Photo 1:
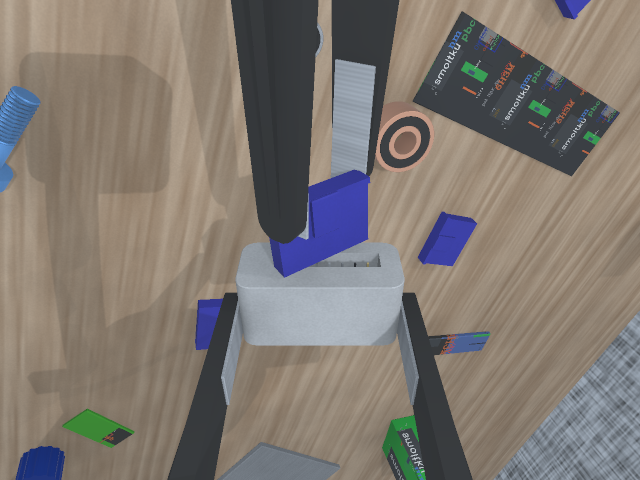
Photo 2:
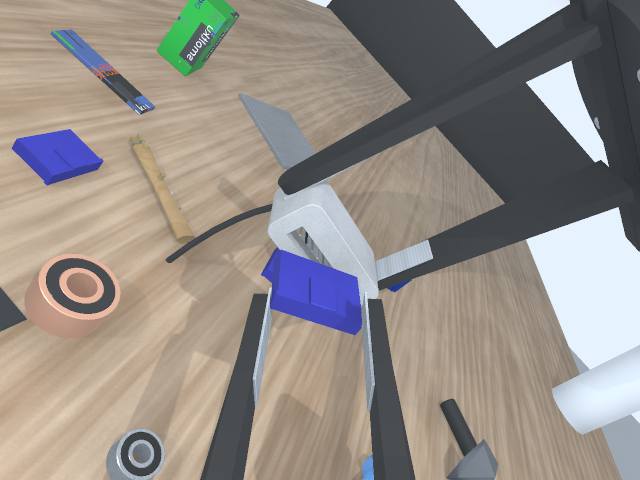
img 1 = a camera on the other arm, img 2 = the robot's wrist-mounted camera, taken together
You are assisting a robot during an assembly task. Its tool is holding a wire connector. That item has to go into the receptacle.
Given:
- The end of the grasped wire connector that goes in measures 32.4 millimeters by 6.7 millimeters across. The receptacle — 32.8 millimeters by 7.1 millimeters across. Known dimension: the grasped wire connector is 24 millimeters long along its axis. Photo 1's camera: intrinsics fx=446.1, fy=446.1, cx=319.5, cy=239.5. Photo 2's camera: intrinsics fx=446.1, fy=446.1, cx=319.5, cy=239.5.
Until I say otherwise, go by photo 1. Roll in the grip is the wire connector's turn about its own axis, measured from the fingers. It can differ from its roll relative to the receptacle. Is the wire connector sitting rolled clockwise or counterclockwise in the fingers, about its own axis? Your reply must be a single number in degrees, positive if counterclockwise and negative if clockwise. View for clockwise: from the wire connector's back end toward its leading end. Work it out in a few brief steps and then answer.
Across its leading end, its midline runs from (279, 272) to (362, 235)
Square in the fingers, that would run from (294, 282) to (347, 228)
So it's rolled about 25° clockwise
Answer: -25
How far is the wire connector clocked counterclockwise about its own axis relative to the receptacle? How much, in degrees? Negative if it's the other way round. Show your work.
Across its leading end, its midline runs from (279, 272) to (362, 235)
Matched to the receptacle, that would run from (273, 256) to (372, 250)
So it's rolled about 33° counterclockwise
Answer: 33
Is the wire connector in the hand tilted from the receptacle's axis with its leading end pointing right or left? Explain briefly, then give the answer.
Leading end at (322, 253)
20 mm back along its center line: (318, 201)
If it were straight, that would be at (322, 200)
The difference has a component of 4.7 px left
At about 3.32 px/mm, that's 4.7 / 3.32 = 1.4 mm
Its back end leans asin(1.4 / 20) = 4° that way, so its leading end points right
Answer: Right
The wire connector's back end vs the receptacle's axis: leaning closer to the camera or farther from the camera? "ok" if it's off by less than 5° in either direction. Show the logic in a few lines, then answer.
Leading end at (322, 253)
20 mm back along its center line: (318, 201)
If it were straight, that would be at (322, 200)
The difference has a component of 0.2 px closer to the camera
At about 1.72 px/mm, that's 0.2 / 1.72 = 0.1 mm
Its back end leans asin(0.1 / 20) = 0° that way
Answer: ok
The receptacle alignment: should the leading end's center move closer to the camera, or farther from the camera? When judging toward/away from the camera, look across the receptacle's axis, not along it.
Closer
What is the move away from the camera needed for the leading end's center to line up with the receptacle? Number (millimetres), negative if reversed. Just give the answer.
-1.7
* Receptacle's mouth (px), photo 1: (329, 259)
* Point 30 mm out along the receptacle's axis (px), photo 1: (330, 177)
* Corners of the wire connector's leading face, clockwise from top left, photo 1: (274, 267), (356, 230), (368, 239), (284, 278)
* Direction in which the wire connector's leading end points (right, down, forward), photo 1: [0.07, 0.80, 0.59]
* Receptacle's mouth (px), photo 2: (317, 260)
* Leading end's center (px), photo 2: (316, 268)
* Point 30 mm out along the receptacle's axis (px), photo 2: (315, 317)
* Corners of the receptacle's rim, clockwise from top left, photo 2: (286, 234), (302, 226), (345, 285), (330, 292)
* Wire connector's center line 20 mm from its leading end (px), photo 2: (317, 307)
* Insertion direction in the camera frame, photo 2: [0.02, -0.58, 0.81]
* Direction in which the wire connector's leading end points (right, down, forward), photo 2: [-0.02, -0.63, 0.78]
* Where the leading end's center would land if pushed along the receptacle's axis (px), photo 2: (316, 266)
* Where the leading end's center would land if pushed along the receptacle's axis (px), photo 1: (322, 256)
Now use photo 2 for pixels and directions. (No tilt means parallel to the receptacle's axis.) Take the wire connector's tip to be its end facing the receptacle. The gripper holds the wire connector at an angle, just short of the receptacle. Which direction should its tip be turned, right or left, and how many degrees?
Right, 2 degrees
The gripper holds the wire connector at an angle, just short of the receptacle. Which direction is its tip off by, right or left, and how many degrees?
Left, 2 degrees
